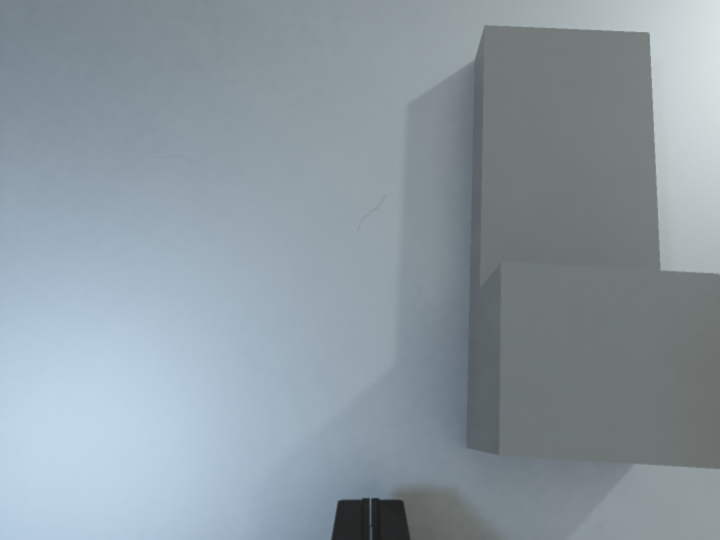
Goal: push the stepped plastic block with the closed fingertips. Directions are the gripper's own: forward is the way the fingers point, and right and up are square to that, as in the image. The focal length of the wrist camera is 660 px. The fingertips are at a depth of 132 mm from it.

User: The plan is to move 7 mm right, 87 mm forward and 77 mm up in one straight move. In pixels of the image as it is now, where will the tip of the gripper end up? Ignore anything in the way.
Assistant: [394, 20]

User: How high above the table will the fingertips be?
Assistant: 12 mm

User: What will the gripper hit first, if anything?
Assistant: Nothing
